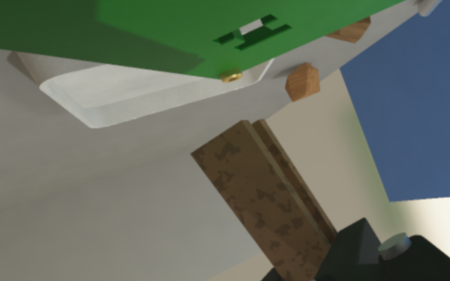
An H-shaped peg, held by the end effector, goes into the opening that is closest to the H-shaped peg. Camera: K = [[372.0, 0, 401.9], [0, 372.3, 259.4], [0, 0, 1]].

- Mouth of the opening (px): x=253, y=34

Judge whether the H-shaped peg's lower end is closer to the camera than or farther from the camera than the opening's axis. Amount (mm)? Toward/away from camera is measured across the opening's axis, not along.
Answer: Closer, 7.0 mm

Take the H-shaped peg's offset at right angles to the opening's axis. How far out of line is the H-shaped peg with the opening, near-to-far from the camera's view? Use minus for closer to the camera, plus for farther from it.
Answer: -7.0 mm
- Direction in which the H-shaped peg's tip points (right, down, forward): [-0.49, -0.81, -0.32]
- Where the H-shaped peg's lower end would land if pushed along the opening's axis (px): x=184, y=44

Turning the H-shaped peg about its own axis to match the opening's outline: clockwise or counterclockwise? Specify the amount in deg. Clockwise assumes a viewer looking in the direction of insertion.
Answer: Counterclockwise, 2.6°

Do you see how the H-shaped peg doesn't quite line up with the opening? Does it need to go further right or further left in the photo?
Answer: It needs to go further right.

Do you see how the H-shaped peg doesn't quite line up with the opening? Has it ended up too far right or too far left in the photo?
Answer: It's ended up too far left.
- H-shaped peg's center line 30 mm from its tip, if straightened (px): x=288, y=253
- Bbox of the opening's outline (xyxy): [214, 16, 288, 50]
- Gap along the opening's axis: 18.8 mm
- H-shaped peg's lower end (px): x=229, y=135
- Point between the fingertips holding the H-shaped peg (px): x=335, y=272
